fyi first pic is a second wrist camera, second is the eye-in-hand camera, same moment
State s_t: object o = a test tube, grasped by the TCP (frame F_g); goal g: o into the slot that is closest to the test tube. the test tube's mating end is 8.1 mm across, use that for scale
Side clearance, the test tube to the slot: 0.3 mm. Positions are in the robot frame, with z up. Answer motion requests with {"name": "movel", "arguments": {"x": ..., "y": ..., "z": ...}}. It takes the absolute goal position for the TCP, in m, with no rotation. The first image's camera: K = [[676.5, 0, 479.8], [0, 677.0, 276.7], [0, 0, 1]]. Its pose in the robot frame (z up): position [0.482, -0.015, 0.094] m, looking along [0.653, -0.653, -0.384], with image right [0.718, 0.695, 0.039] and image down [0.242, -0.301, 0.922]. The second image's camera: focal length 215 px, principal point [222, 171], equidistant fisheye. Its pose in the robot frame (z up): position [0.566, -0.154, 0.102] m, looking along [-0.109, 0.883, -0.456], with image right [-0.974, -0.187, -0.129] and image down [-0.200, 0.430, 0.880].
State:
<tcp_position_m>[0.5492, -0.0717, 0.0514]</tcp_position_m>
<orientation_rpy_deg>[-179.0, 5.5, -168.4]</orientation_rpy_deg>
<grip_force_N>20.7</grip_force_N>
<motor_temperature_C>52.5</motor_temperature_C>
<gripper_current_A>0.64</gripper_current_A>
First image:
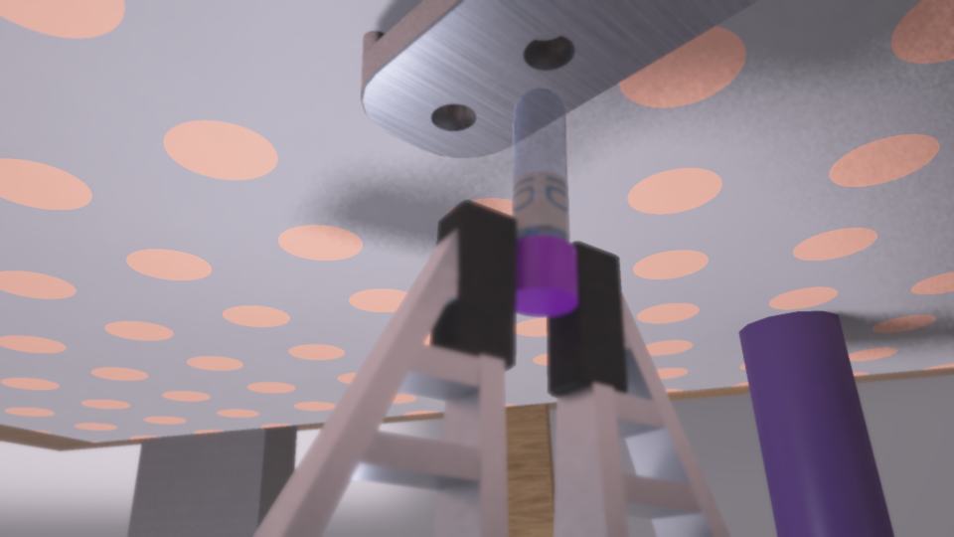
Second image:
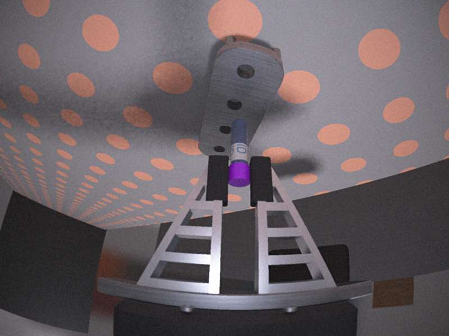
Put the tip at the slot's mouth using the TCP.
{"name": "movel", "arguments": {"x": 0.5528, "y": -0.0717, "z": 0.0410}}
